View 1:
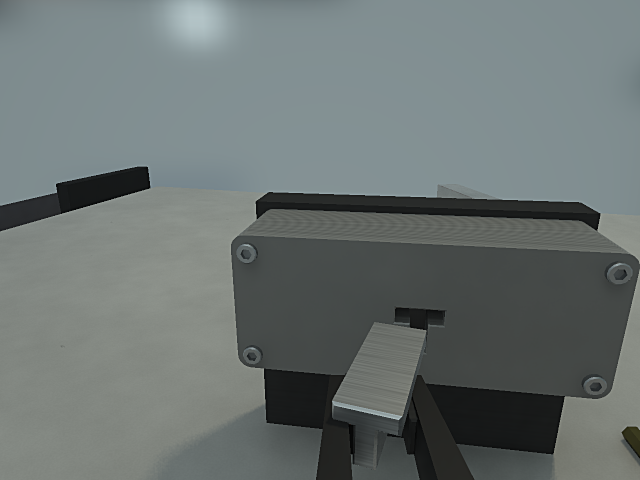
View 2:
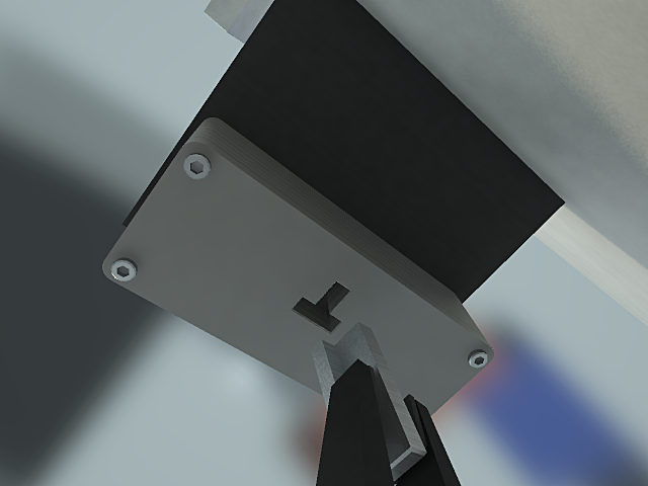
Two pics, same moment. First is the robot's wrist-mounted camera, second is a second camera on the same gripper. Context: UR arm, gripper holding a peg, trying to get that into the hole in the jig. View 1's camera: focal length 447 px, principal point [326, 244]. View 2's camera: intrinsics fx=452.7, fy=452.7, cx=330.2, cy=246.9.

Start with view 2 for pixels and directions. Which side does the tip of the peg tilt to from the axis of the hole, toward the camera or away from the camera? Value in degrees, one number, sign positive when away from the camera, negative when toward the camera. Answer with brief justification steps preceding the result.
If it were straight, the peg would be seen about 38° from end-on
It's seen about 47° from end-on
Its tail end leans 47 - 38 = 9° away from the camera, so its tip points toward the camera
Answer: -9

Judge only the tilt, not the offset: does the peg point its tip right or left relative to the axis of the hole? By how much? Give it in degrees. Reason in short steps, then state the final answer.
Tip at [346, 341]
30 mm back along its center line: [381, 435]
If it were straight, that would be at [366, 425]
The difference has a component of 13.7 px right
At about 4.53 px/mm, that's 13.7 / 4.53 = 3.0 mm
Its tail end leans asin(3.0 / 30) = 6° that way, so its tip points left
Answer: Left, 6 degrees

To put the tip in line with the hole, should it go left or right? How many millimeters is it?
Left, 3.2 mm

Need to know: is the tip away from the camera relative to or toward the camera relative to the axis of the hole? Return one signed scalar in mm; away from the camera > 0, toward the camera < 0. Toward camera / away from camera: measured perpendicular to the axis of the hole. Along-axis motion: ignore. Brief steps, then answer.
View 2: tip at [346, 341], hole at [327, 304]
View 1: tip at [399, 348], hole at [418, 331]
Let g be the gap along the axis, d the offset away from view 2's camera, and s the offset to the right in view 2
s ≈ 3.2 mm
In view 2 it looks 10.9 mm out along the axis: 0.55 g + 0.84 d - 0.02 s = 10.9
In view 1 it looks 4.5 mm out along the axis: 0.48 g - 0.66 d + 0.58 s = 4.5
Solving: g = 12.3 mm, d = 5.0 mm
Answer: 5.0
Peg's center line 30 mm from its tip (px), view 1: [374, 413]
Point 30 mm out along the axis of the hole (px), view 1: [423, 391]
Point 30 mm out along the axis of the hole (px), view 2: [340, 372]
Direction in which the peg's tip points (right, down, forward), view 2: [-0.23, -0.53, 0.82]
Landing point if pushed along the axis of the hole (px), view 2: [341, 316]
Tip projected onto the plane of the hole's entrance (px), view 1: [399, 327]
